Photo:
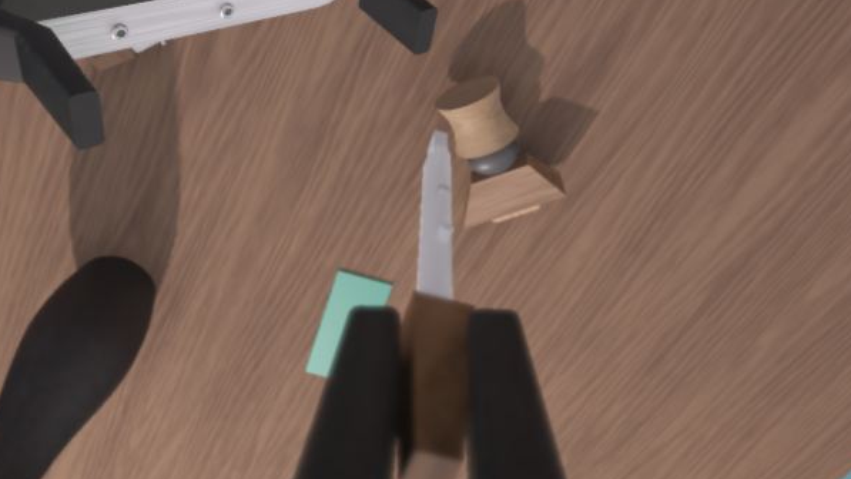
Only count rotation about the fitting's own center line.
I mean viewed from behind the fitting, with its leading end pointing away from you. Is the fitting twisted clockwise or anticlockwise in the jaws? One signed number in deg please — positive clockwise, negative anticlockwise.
16
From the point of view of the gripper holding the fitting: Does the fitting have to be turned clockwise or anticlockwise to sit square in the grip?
Anticlockwise
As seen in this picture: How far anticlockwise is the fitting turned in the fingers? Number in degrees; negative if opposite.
-16
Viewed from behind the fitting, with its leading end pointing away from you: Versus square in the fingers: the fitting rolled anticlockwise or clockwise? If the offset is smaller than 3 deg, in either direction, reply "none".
Clockwise
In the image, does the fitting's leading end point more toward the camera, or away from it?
Away
